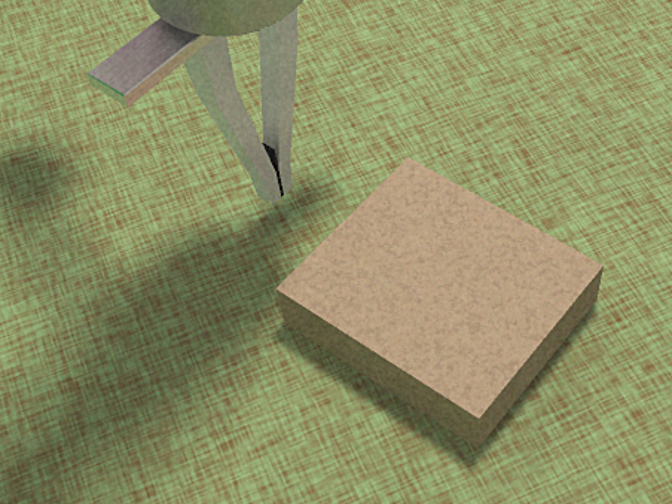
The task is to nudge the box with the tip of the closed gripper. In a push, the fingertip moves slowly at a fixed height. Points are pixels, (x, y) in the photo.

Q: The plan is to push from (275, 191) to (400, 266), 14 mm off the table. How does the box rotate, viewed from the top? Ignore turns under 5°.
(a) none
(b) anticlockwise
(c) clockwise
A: a
